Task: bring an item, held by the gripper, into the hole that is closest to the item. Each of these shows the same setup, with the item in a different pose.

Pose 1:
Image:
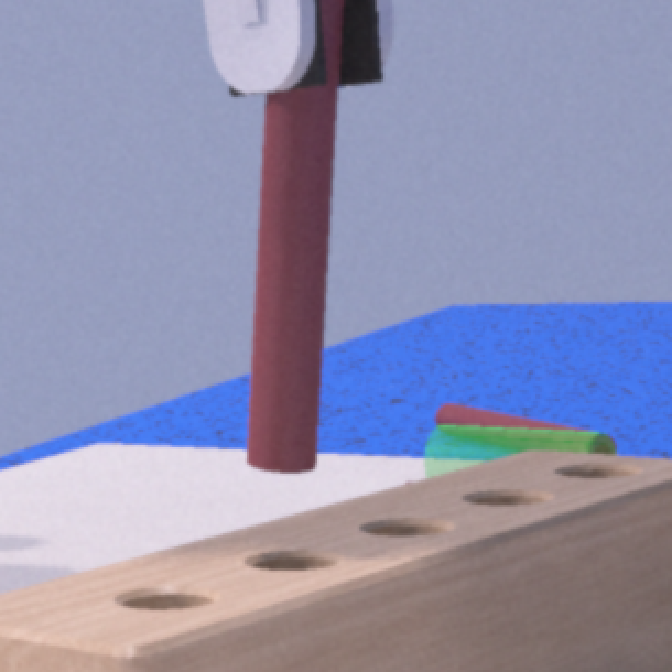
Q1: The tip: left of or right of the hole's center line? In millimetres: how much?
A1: left, 0.8 mm

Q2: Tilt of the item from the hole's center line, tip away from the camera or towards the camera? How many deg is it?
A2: away, 7°
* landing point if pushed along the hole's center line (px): (287, 560)

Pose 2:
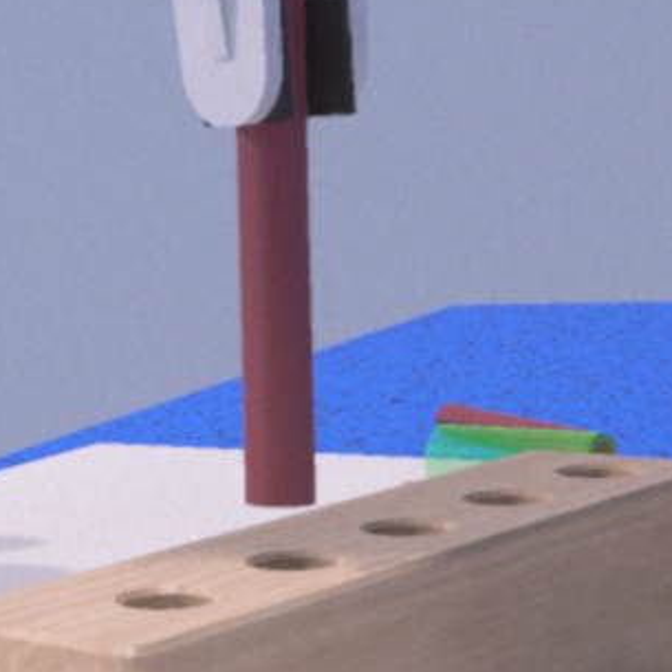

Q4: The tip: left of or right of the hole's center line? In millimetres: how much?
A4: left, 1.2 mm

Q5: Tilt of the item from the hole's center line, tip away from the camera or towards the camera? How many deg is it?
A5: towards, 3°
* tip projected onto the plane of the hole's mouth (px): (284, 567)

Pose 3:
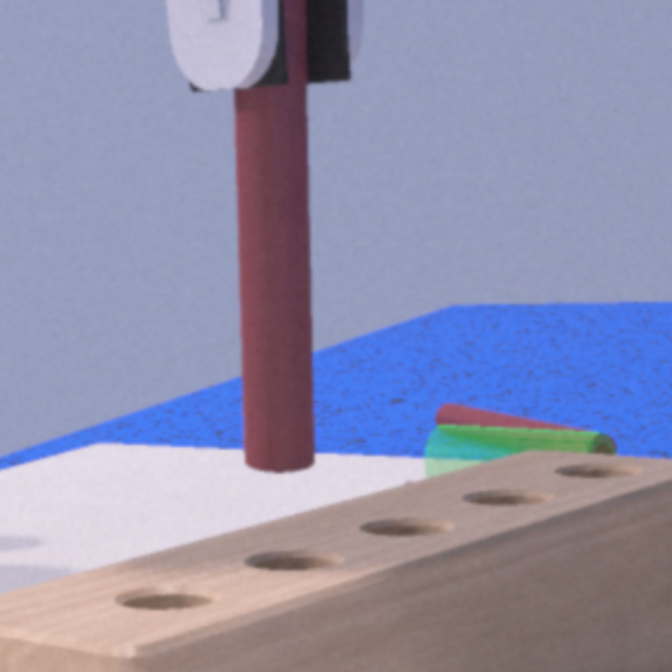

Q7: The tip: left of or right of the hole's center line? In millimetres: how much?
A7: left, 1.0 mm

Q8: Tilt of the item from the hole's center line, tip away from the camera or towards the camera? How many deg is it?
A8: away, 10°
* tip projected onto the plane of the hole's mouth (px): (286, 565)

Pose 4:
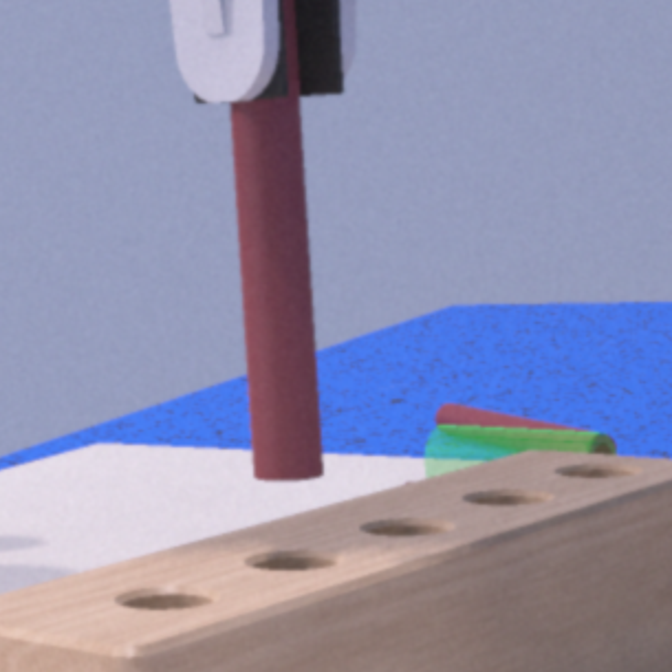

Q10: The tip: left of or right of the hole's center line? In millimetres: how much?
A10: 0.0 mm

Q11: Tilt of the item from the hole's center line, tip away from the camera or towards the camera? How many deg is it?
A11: 0°
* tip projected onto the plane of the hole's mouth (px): (294, 560)

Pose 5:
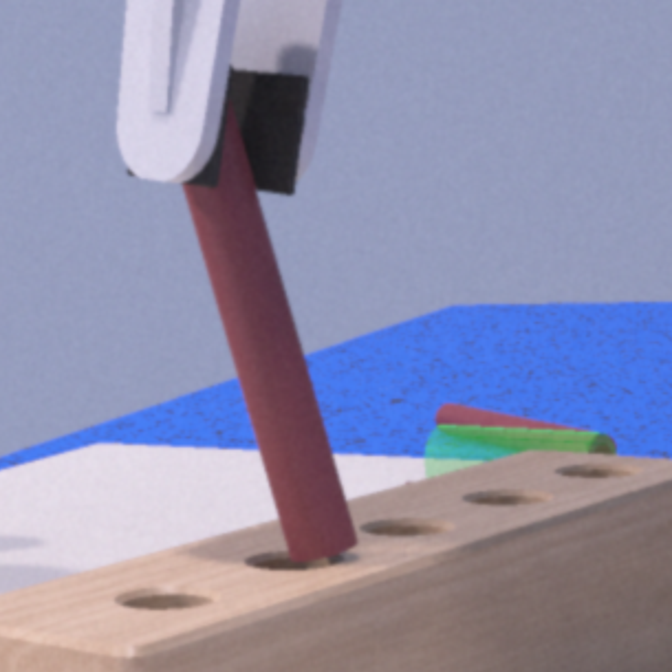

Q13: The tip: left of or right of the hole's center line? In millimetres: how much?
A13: right, 3.6 mm
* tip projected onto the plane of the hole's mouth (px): (324, 559)

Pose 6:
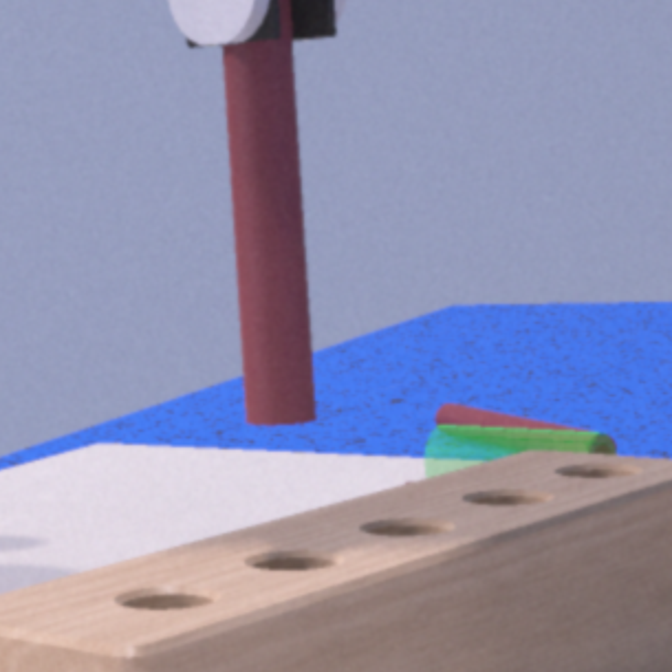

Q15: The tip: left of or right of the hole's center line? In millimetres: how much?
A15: left, 0.5 mm

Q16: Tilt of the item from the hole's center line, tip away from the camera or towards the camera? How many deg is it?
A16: 0°
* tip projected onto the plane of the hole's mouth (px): (290, 561)

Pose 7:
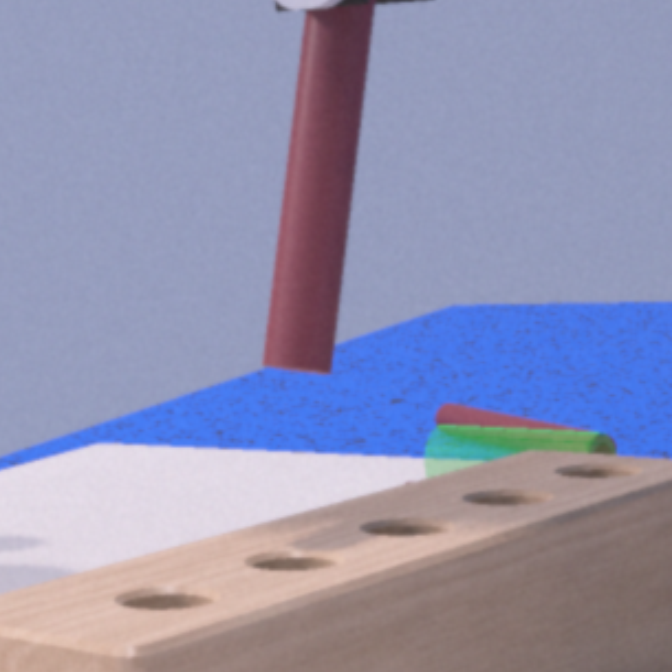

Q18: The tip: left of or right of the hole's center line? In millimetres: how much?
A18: right, 1.7 mm

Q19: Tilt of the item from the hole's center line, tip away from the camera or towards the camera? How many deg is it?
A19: towards, 10°
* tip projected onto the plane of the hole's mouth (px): (308, 553)

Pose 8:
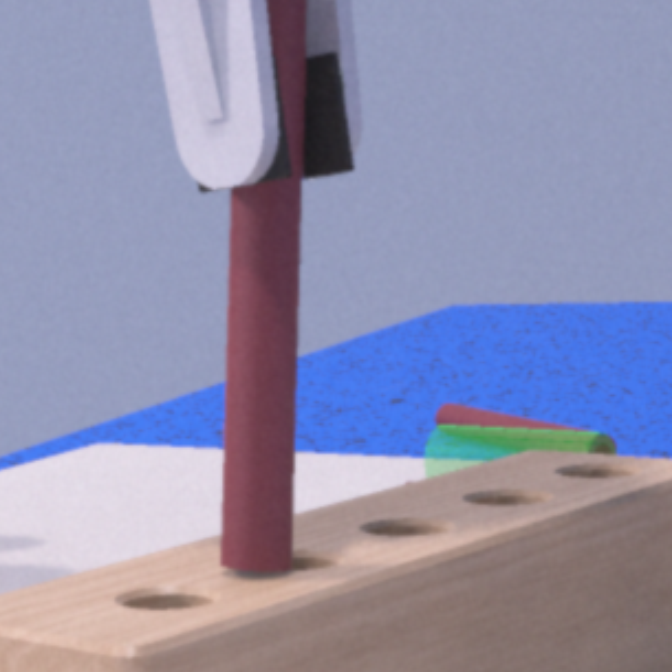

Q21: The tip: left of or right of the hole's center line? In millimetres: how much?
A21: left, 4.5 mm

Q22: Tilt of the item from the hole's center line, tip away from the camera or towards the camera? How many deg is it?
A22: towards, 6°
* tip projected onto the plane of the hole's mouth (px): (256, 573)
